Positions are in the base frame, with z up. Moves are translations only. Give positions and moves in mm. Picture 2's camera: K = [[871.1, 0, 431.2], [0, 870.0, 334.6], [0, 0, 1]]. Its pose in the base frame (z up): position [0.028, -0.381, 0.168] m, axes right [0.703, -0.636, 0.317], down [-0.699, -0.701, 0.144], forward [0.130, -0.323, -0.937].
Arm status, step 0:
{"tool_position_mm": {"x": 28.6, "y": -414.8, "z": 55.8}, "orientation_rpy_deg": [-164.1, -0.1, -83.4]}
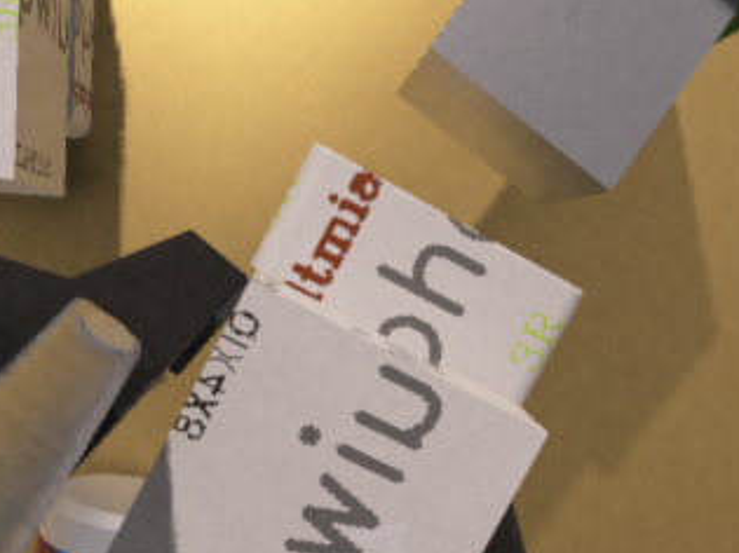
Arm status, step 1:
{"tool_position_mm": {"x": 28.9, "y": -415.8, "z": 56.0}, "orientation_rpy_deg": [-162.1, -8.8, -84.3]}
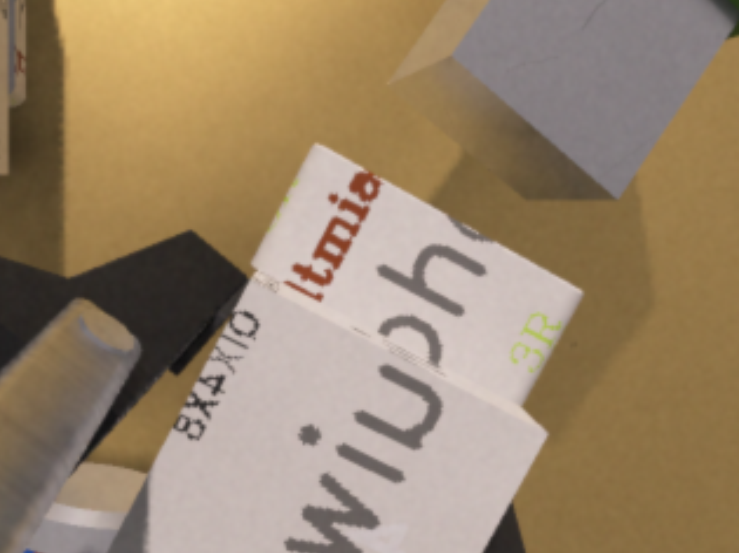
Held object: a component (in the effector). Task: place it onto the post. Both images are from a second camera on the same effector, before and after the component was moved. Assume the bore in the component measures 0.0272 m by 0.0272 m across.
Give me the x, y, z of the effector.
{"x": 28.9, "y": -415.8, "z": 56.0}
